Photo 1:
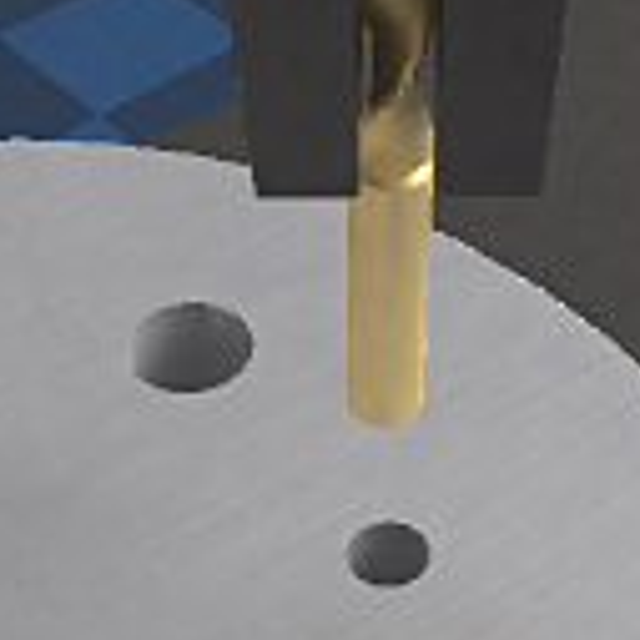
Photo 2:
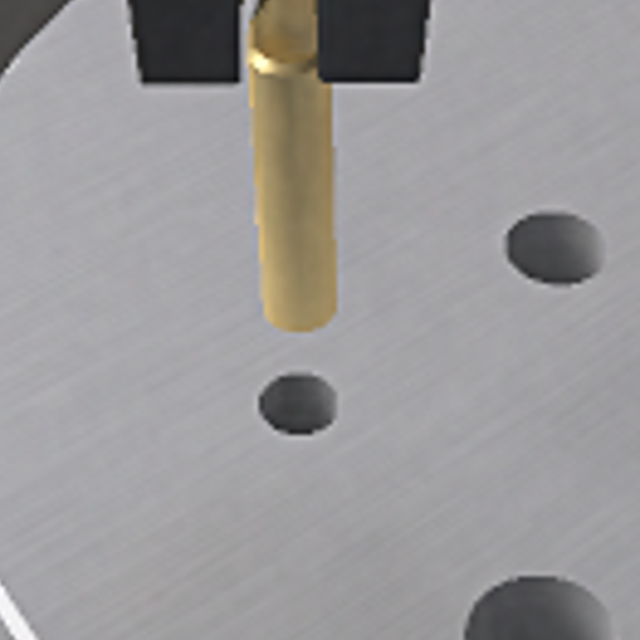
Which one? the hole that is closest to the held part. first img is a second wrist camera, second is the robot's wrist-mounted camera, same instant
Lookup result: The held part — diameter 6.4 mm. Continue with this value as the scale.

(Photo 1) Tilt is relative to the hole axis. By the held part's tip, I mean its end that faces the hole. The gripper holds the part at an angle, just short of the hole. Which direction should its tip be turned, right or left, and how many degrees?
Right, 2 degrees
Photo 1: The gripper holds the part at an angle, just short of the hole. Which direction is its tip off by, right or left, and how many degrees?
Left, 2 degrees
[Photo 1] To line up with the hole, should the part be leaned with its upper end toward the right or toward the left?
Its upper end should be leaned toward the left.
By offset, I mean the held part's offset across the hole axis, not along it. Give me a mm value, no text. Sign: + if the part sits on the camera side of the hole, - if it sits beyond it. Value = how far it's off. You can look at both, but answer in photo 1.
-3.2
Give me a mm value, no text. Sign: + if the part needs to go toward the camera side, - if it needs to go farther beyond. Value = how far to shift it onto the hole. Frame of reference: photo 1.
3.2
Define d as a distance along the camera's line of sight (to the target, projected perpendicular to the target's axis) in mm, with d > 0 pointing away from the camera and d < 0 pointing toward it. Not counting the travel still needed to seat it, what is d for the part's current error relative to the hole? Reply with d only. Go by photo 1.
3.2
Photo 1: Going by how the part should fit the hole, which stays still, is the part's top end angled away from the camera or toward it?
The top end is angled 3 degrees toward the camera.
